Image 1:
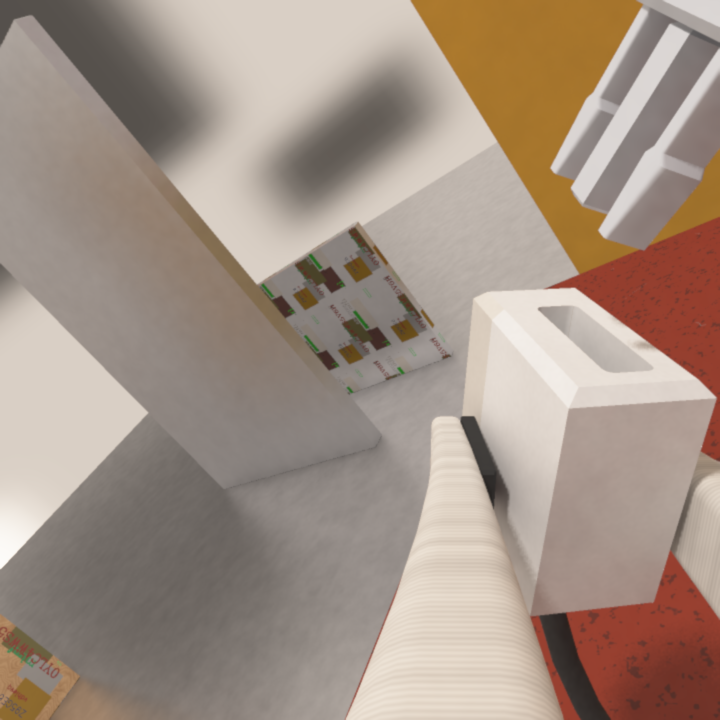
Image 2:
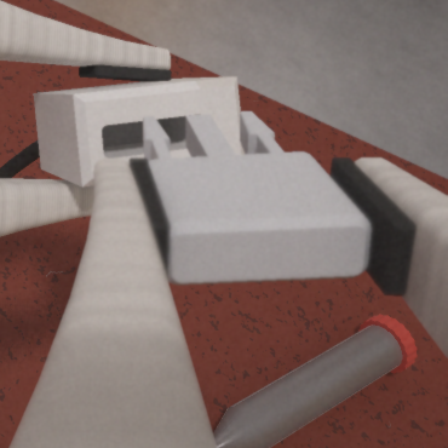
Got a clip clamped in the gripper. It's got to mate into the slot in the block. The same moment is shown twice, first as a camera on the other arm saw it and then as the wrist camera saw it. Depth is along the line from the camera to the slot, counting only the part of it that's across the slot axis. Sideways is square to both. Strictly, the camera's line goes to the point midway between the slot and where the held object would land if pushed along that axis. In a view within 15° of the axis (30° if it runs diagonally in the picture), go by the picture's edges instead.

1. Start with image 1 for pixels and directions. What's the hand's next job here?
Tilt the clip's tail end 23° left and 5° away from the camera, pivoting on its tip. Move the clip 2 mm right. Then push it straight in.
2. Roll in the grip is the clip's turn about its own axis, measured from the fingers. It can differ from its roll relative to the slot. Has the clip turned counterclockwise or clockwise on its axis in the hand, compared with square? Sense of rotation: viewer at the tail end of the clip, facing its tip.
Counterclockwise
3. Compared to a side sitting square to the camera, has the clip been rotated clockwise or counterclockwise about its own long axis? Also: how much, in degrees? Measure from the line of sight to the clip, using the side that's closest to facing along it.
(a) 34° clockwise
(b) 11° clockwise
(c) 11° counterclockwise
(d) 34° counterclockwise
d
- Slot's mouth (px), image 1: (589, 335)
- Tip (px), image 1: (593, 205)
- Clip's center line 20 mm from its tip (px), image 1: (706, 30)
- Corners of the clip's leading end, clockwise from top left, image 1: (549, 167), (585, 178), (645, 251), (604, 238)
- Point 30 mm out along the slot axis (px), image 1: (637, 85)
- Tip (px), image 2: (197, 129)
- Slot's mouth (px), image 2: (154, 136)
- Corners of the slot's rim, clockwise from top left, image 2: (100, 125), (203, 113), (207, 146), (104, 159)
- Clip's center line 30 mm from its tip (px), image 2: (244, 214)
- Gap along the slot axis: 17 mm
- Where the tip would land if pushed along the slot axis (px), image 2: (157, 124)
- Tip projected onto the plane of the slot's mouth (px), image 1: (571, 333)
